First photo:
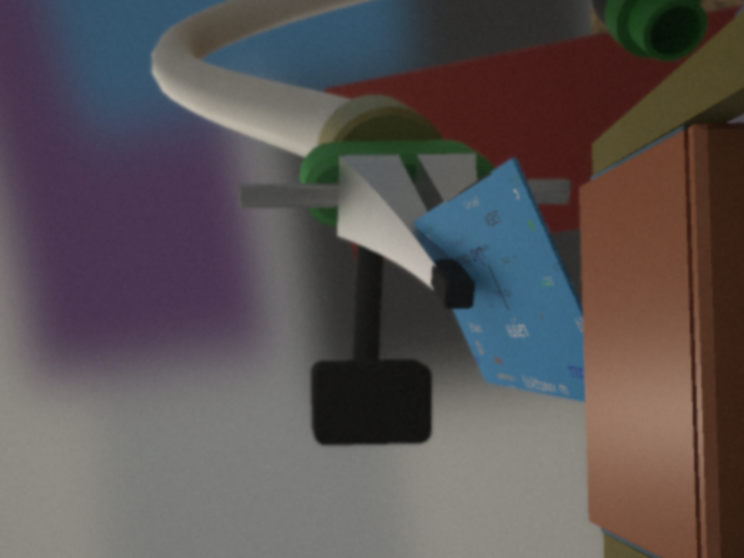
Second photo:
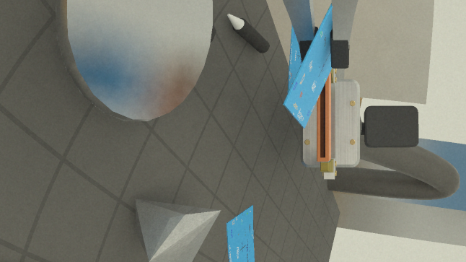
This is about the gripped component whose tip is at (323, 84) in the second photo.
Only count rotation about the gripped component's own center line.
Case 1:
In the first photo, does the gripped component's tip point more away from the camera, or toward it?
toward

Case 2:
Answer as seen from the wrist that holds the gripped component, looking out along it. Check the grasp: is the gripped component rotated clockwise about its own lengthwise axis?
yes

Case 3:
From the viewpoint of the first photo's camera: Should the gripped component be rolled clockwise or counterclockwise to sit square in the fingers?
clockwise

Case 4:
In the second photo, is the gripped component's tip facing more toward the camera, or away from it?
away

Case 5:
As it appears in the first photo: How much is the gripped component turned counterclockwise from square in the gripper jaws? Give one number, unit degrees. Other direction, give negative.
23.6

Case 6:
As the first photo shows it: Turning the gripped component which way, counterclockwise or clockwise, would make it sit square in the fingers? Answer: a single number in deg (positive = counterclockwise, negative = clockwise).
-23.6
